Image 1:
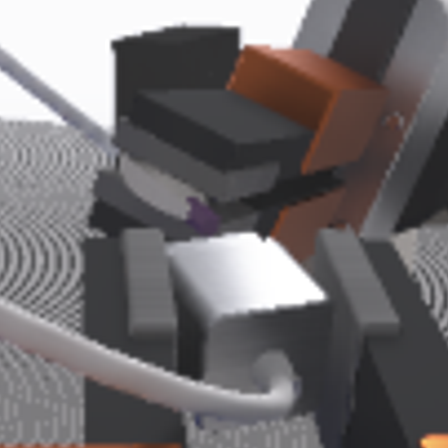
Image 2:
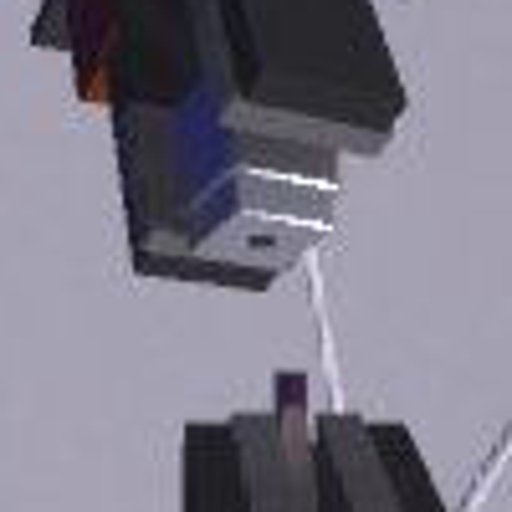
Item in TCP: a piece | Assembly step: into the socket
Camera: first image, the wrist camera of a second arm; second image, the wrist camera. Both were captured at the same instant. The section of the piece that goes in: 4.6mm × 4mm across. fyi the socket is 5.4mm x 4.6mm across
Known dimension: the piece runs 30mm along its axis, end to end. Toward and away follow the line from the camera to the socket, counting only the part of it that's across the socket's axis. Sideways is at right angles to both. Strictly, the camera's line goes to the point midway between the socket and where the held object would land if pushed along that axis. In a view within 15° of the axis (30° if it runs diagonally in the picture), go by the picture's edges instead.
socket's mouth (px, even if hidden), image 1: (203, 284)
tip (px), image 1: (211, 226)
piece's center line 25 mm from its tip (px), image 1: (141, 168)
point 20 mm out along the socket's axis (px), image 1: (159, 228)
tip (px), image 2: (290, 372)
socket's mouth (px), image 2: (260, 242)
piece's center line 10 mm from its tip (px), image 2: (290, 449)
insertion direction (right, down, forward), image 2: [-0.01, -0.98, 0.19]
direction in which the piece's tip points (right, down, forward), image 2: [0.00, -1.00, 0.00]
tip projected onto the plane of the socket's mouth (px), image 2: (281, 211)
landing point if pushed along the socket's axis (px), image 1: (265, 288)
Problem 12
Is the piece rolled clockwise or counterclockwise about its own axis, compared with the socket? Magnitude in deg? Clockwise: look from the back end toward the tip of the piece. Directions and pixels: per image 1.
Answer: Unclear from this view: probably between 5° counterclockwise and 48° counterclockwise. A closer look or another angle would help.
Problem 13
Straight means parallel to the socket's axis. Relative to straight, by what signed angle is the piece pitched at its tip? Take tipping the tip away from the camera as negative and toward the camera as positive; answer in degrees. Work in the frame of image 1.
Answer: -9°
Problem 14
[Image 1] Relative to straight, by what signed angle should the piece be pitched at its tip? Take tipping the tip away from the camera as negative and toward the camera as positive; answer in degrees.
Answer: +9°
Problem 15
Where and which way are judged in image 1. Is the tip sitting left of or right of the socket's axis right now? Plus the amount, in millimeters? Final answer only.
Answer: right, 7.0 mm
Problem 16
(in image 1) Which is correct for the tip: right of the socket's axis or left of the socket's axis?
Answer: right
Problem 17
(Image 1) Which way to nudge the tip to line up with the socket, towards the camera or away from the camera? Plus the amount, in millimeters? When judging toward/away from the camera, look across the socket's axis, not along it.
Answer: towards, 8.5 mm
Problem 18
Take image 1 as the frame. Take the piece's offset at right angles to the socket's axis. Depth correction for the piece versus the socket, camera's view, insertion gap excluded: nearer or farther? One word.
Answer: nearer
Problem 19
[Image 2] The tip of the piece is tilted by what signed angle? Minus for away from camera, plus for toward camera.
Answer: +11°
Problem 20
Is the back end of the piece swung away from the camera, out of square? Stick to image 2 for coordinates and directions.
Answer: Yes
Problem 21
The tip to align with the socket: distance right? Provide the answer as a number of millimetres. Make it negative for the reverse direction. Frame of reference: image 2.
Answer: -3.1
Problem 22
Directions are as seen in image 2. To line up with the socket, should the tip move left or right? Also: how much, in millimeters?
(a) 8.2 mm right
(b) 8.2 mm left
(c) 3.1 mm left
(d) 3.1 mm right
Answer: c
